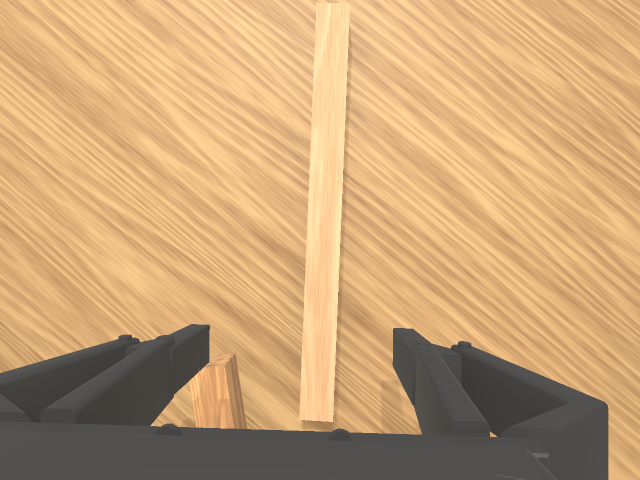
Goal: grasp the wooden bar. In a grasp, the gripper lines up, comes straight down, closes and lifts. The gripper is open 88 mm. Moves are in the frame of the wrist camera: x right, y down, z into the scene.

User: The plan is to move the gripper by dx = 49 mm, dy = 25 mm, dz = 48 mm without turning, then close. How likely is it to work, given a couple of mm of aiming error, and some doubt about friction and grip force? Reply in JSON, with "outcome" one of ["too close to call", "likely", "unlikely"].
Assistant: {"outcome": "unlikely"}

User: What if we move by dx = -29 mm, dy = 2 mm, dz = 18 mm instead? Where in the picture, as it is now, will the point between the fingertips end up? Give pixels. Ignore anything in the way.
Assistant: (248, 339)

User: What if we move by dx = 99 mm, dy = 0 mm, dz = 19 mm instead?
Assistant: (486, 334)

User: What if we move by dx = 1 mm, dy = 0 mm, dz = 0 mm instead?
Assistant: (302, 345)

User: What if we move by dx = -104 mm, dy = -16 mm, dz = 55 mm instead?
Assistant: (143, 293)

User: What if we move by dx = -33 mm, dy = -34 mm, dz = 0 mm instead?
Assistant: (230, 273)

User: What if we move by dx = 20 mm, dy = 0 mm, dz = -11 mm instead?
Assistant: (342, 353)

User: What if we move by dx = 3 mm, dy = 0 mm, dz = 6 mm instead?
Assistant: (307, 342)
